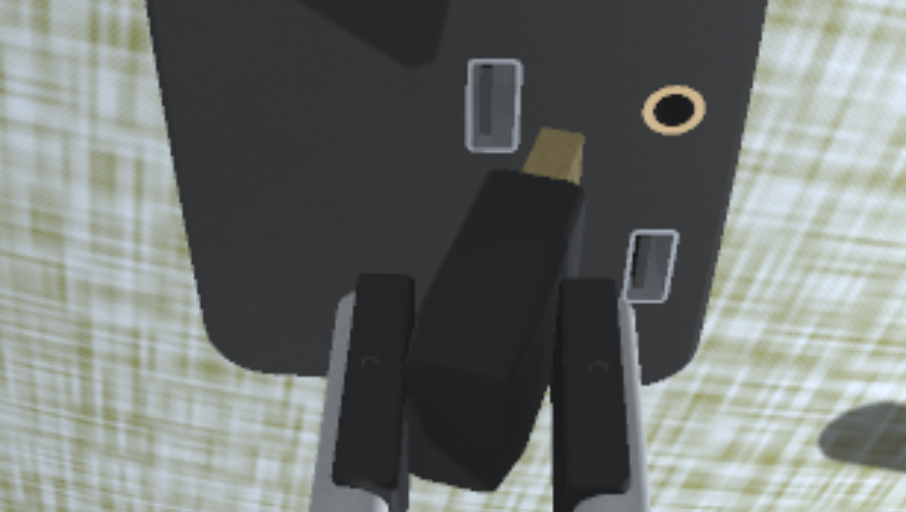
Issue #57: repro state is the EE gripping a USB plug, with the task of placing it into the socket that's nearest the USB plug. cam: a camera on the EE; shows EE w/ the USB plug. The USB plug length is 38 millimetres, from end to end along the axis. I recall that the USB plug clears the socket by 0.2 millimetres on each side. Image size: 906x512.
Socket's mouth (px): (493, 106)
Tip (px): (559, 177)
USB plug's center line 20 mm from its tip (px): (510, 294)
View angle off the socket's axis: 39°
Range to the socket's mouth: 13.6 cm
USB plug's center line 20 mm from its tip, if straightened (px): (565, 321)
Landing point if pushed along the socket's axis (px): (556, 109)
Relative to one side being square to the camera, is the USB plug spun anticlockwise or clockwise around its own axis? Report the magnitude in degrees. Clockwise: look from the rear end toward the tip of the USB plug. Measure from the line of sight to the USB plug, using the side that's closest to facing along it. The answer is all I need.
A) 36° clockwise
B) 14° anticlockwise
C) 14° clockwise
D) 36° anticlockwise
B
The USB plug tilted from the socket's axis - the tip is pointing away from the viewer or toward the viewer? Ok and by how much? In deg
Away, 9°
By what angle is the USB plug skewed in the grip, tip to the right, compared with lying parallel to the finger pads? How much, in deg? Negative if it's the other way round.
15
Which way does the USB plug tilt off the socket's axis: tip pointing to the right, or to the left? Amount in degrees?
Right, 14°
